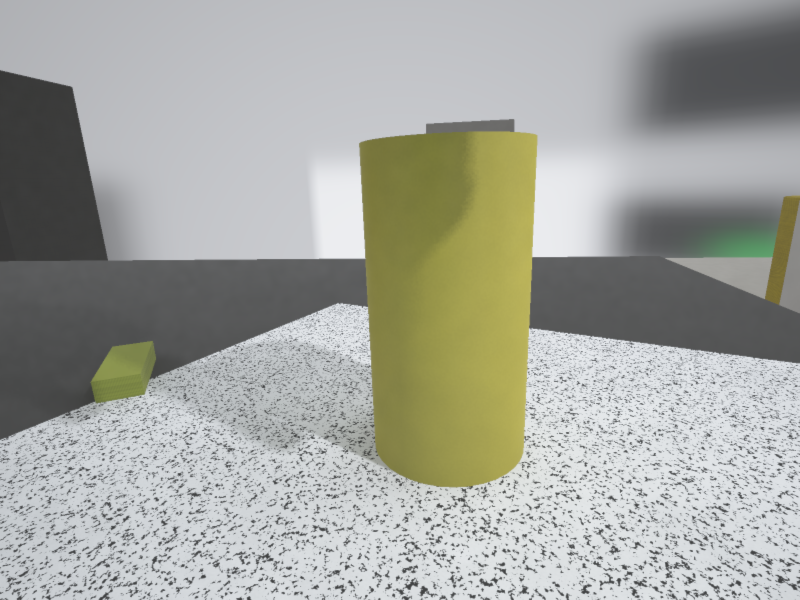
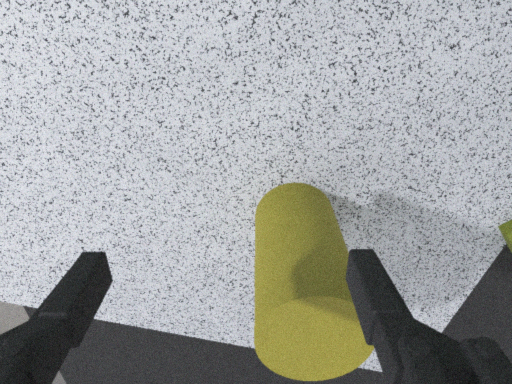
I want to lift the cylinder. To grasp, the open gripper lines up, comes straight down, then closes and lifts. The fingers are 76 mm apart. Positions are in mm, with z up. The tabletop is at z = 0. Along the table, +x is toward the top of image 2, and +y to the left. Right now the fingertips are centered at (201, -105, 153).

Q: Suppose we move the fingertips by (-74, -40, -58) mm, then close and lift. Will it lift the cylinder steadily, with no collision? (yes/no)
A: yes

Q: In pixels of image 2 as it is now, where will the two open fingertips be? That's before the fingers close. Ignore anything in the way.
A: (243, 303) and (380, 302)

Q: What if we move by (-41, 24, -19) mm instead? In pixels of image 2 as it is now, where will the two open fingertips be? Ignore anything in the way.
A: (88, 312) and (268, 310)

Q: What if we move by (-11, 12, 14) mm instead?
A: (60, 326) and (311, 324)

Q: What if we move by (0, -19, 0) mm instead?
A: (169, 266) and (406, 264)

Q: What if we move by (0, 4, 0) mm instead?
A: (97, 266) and (334, 264)
